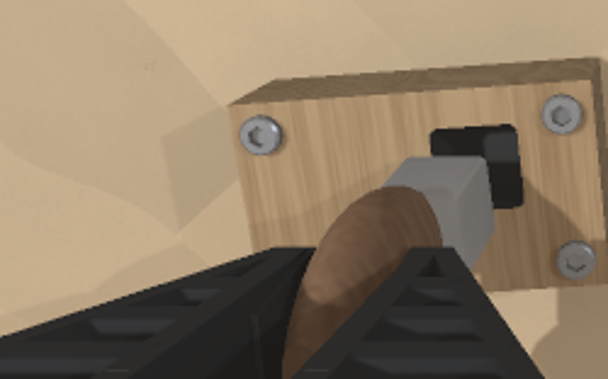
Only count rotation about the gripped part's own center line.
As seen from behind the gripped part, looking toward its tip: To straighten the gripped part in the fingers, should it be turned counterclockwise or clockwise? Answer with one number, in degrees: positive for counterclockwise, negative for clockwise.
-3.6

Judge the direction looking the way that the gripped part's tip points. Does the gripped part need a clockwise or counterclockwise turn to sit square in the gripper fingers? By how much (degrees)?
clockwise, 3.6 degrees

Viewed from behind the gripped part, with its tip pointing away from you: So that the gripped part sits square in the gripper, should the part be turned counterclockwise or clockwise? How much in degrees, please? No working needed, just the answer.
clockwise, 3.6 degrees
